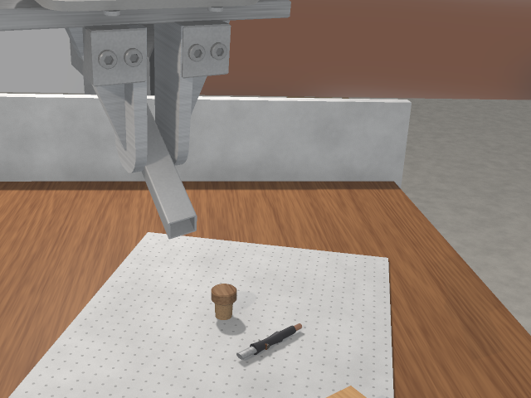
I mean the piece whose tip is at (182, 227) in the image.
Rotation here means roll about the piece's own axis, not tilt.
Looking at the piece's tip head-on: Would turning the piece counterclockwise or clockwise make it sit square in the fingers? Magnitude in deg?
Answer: 12 degrees clockwise
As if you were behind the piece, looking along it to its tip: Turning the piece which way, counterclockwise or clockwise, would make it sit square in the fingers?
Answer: Counterclockwise
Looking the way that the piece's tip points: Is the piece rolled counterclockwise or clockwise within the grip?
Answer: Clockwise
